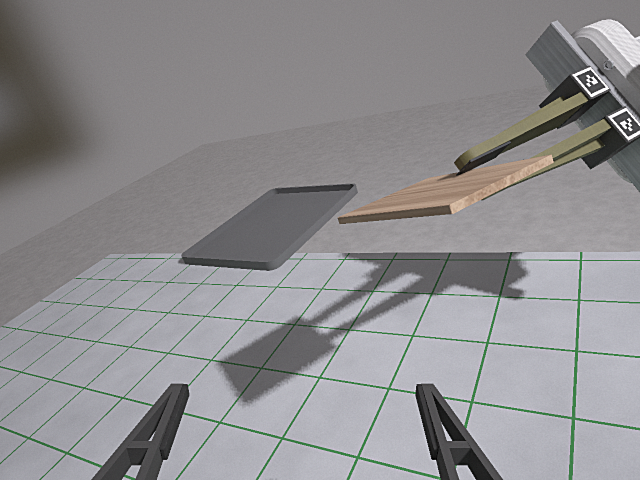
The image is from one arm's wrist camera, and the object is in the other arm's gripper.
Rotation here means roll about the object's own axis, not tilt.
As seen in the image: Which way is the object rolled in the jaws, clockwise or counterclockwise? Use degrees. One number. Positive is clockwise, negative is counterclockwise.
26
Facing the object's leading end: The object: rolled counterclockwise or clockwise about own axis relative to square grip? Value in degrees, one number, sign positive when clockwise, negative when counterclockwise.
26
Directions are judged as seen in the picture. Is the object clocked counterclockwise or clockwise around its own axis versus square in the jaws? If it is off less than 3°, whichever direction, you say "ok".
clockwise
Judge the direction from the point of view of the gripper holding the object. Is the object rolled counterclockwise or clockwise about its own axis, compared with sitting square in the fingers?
counterclockwise
